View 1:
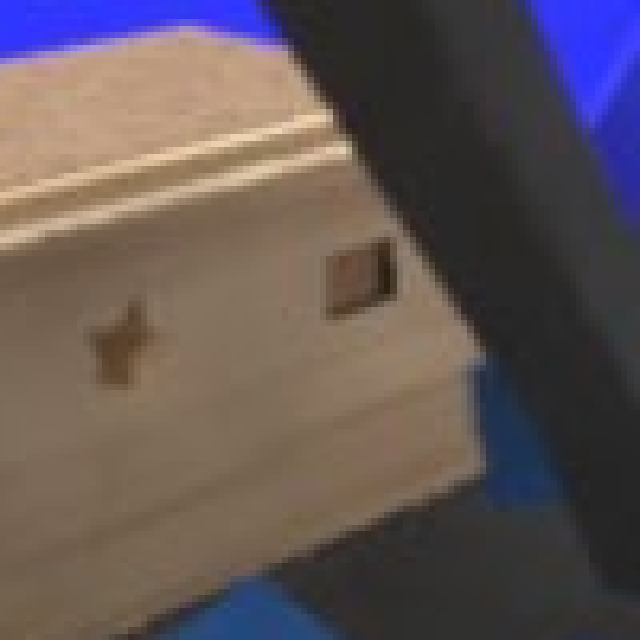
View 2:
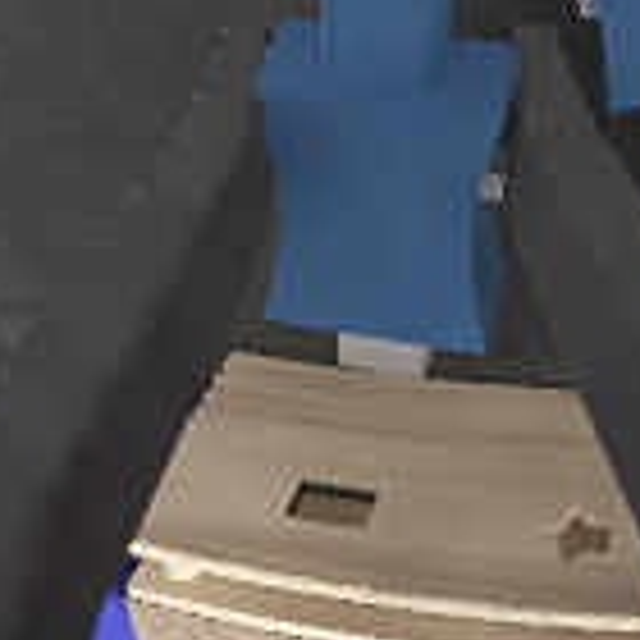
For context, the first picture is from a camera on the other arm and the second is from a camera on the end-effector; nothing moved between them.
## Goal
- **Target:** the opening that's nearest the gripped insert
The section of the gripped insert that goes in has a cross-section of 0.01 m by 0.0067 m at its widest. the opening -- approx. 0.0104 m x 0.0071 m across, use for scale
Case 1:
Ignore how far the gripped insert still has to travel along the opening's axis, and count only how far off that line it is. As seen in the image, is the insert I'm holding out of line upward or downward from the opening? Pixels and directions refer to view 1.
downward
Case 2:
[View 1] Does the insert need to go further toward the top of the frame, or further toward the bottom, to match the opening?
Further toward the top
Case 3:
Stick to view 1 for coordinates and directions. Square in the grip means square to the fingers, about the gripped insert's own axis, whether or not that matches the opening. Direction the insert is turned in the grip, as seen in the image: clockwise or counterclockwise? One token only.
clockwise
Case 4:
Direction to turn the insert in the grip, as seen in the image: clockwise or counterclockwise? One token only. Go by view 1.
counterclockwise
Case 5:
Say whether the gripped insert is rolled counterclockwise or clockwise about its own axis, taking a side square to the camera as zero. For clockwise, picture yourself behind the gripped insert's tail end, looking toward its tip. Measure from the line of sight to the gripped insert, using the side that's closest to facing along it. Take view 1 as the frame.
Counterclockwise
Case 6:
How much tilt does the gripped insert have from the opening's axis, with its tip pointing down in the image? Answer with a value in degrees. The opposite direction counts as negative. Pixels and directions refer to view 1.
5
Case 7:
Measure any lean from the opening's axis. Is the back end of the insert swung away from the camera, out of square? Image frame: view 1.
No
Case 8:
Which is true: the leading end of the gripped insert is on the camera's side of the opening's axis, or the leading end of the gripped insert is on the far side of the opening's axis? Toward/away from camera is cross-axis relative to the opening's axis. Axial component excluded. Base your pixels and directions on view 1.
Camera's side
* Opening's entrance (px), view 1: [361, 278]
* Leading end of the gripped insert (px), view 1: [499, 387]
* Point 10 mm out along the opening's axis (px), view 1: [432, 299]
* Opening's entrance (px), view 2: [332, 504]
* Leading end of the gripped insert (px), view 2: [387, 353]
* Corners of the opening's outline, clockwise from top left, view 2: [301, 480], [379, 492], [364, 529], [284, 516]
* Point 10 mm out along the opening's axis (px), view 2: [325, 452]
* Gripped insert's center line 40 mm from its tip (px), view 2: [387, 91]
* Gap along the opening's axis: 26 mm
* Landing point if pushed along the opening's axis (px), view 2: [398, 495]
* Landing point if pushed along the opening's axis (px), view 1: [310, 328]
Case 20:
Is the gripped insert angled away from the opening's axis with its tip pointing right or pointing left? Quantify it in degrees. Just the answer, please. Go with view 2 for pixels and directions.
Left, 2°
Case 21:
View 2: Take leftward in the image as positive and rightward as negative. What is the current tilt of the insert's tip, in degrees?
2°
